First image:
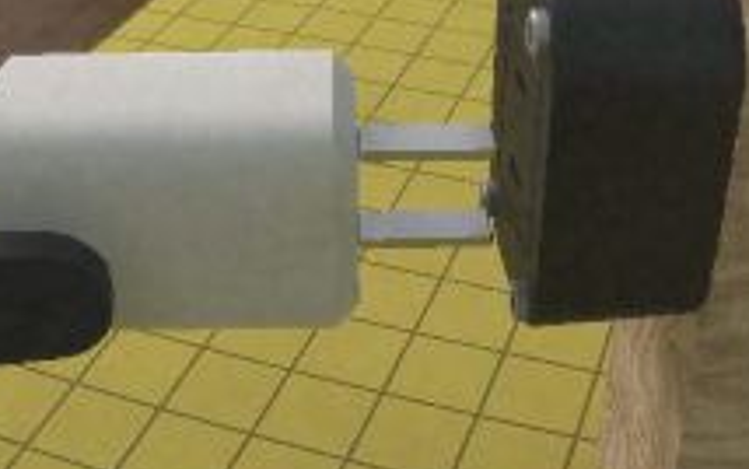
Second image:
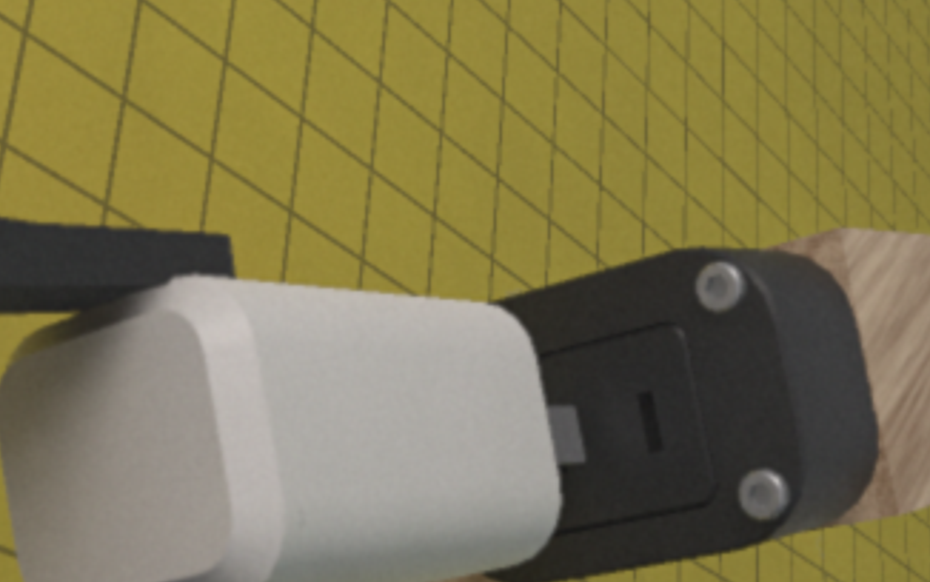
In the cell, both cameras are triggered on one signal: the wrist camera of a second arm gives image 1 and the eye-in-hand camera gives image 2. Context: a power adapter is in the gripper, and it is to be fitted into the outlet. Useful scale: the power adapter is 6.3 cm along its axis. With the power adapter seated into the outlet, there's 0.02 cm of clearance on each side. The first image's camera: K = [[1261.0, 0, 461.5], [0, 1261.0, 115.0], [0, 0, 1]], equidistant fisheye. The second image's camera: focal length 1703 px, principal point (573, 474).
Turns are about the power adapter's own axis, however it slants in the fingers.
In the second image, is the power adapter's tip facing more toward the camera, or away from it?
away
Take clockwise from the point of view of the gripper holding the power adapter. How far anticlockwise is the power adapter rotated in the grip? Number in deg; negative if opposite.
7
